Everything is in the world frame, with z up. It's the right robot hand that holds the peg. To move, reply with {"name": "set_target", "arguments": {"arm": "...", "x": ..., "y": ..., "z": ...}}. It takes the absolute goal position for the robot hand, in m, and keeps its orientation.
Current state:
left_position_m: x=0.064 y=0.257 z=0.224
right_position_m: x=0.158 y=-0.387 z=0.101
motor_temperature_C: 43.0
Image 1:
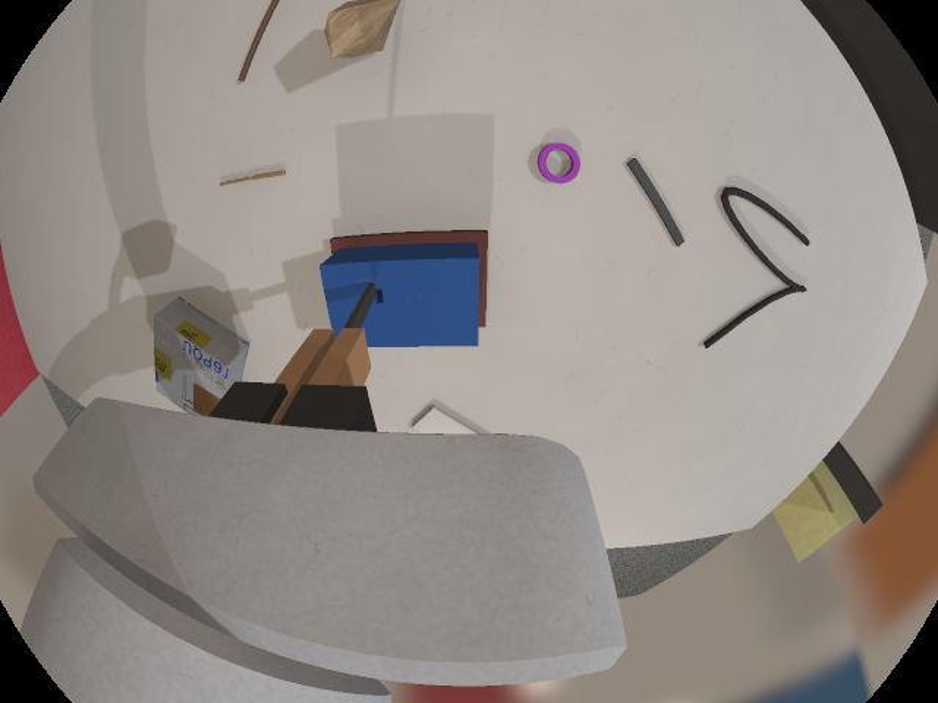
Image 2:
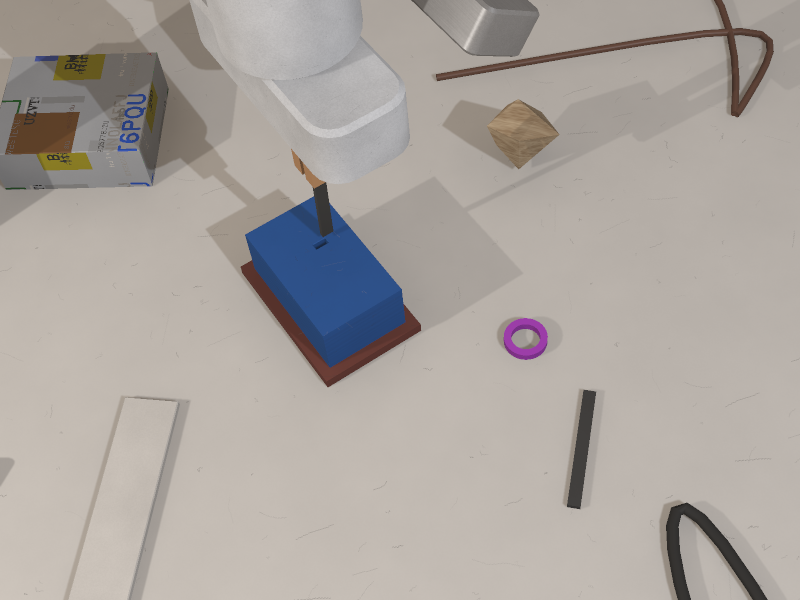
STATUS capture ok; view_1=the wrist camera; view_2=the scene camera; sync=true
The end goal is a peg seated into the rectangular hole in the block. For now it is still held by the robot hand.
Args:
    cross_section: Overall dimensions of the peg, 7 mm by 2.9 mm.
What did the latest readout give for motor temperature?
43.0 C
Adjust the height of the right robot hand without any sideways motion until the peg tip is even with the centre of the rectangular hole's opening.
{"name": "set_target", "arguments": {"arm": "right", "x": 0.158, "y": -0.387, "z": 0.097}}
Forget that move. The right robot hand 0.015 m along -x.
{"name": "set_target", "arguments": {"arm": "right", "x": 0.143, "y": -0.387, "z": 0.101}}
